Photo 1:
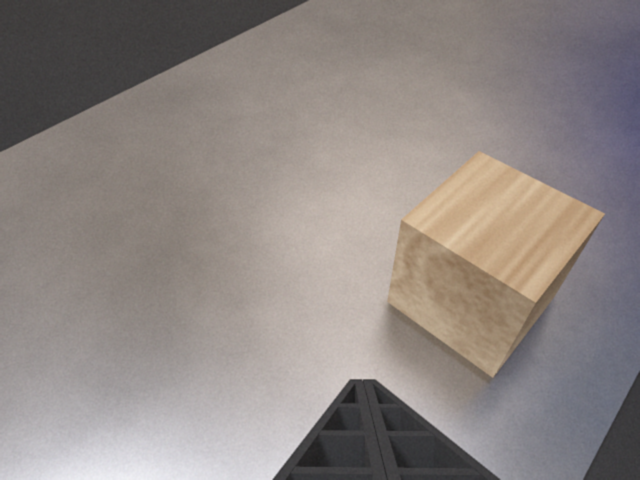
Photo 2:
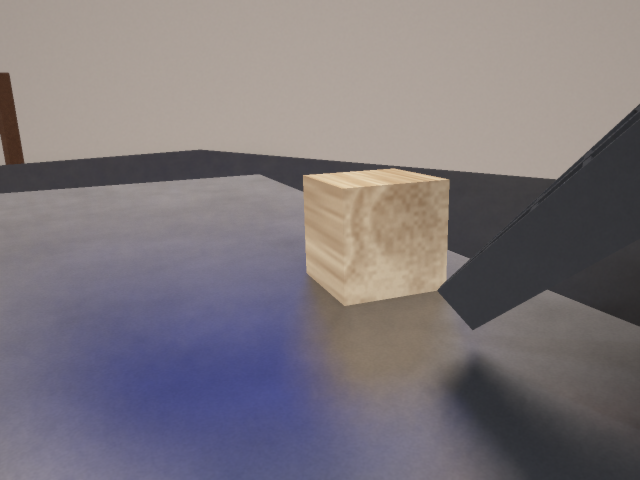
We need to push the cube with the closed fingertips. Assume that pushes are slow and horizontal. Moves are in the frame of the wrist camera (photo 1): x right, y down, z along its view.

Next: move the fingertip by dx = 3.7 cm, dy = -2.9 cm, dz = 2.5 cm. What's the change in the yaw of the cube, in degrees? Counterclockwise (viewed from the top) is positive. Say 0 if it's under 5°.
0
